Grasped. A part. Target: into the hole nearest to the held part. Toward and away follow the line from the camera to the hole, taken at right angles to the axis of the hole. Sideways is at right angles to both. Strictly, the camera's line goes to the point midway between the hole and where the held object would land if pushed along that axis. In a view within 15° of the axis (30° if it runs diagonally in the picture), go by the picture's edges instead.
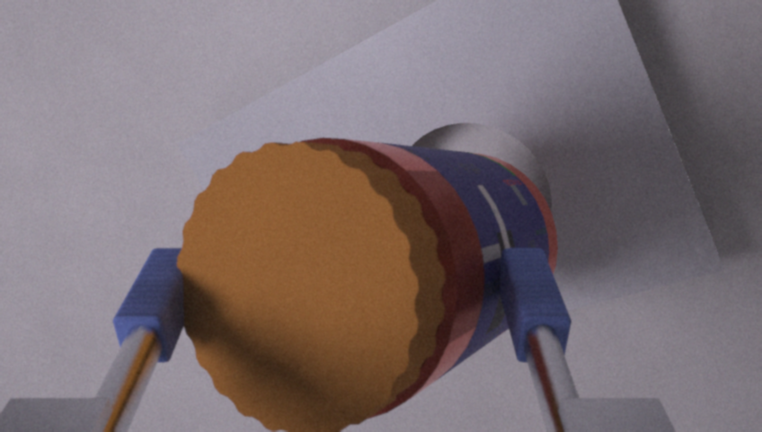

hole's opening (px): (469, 201)
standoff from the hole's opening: 43 mm
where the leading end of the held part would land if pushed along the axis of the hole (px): (492, 197)

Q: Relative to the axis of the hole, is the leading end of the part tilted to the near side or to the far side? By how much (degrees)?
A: far side, 13 degrees

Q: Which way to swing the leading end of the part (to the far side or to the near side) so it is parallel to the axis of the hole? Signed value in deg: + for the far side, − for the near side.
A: -13

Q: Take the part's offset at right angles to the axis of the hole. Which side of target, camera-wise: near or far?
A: Near.

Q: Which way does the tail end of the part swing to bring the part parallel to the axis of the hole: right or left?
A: right
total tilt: 21 degrees
